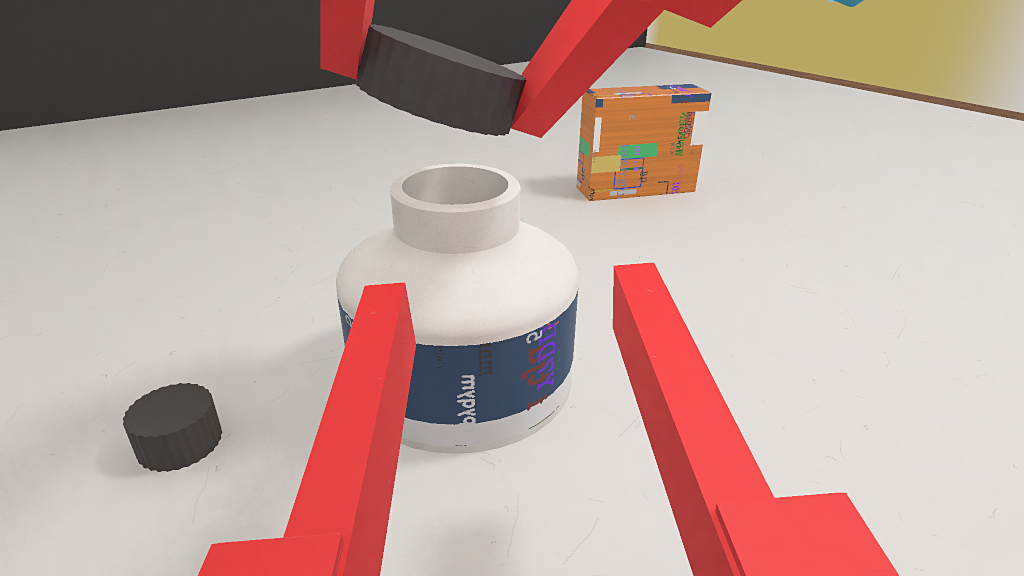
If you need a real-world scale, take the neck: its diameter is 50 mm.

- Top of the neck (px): x=455, y=184
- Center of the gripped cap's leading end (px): x=434, y=107
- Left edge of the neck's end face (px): x=392, y=186
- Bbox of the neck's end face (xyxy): [393, 163, 517, 208]
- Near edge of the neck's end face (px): x=457, y=208
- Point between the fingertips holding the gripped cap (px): x=442, y=78
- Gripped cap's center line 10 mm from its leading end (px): x=442, y=79
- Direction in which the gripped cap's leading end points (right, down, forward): [-0.32, 0.87, 0.38]
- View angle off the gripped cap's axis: 81°
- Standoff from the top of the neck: 30.4 mm
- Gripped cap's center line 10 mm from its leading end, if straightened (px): x=433, y=78
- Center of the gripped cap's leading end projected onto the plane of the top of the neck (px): x=438, y=187

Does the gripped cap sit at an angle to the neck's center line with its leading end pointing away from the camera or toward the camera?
Toward

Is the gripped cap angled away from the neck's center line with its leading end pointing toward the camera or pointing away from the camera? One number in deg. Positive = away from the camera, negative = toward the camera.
-5

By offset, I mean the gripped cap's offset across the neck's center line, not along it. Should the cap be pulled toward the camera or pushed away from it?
pushed

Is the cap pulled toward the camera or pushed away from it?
pulled

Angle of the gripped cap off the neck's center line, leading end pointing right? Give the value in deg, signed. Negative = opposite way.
-19
